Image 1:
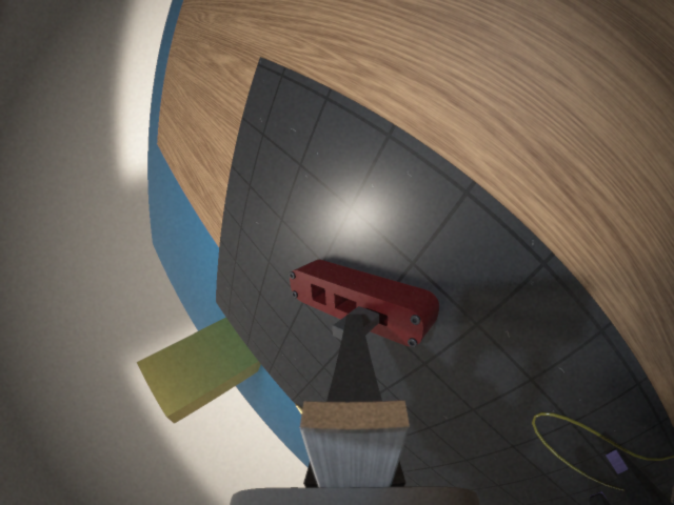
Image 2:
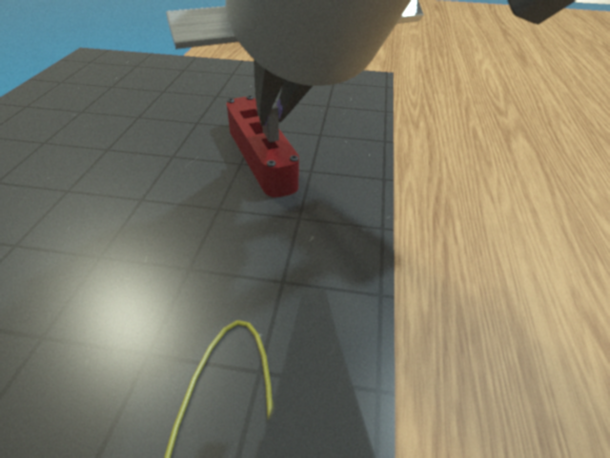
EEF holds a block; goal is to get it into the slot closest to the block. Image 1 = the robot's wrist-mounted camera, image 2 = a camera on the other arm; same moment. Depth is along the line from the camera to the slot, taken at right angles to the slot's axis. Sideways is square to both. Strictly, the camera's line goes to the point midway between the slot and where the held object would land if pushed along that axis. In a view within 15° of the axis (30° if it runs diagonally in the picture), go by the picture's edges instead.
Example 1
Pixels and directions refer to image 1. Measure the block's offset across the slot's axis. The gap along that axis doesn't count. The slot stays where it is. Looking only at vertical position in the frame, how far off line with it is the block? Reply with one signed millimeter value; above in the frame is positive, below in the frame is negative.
+5 mm

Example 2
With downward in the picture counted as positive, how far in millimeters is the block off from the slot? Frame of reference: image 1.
-5 mm

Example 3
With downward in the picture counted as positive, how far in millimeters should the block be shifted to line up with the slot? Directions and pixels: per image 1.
+5 mm
